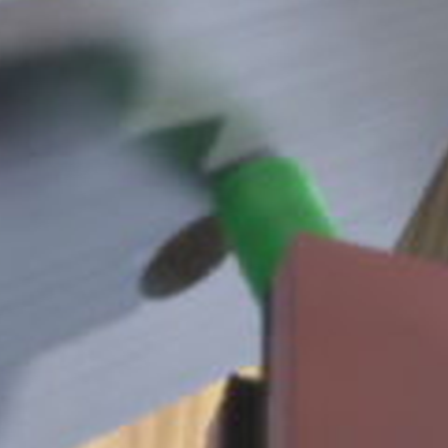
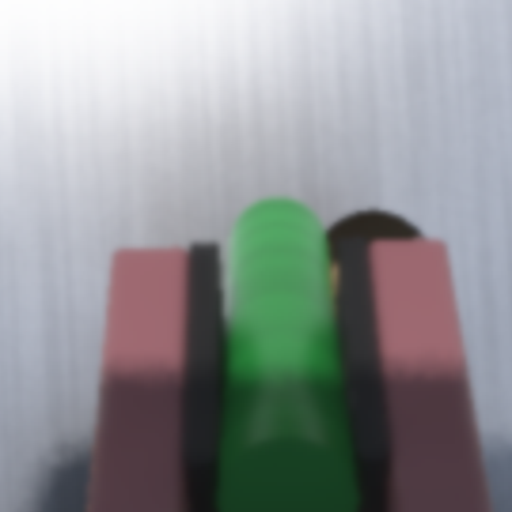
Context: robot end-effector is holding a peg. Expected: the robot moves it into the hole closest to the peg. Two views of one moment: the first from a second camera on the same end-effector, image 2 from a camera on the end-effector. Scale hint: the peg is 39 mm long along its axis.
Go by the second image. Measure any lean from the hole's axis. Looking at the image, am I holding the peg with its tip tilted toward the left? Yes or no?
No
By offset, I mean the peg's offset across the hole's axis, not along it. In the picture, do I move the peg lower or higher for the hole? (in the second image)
Move it lower in the picture.
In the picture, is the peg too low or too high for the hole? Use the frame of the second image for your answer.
It's too high in the picture.
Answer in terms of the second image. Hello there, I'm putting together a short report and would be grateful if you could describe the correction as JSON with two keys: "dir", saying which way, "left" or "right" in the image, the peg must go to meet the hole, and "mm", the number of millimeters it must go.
{"dir": "right", "mm": 8}
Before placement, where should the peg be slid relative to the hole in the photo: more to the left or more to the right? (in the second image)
It should be slid more to the right.
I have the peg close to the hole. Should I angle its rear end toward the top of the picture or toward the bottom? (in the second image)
Top
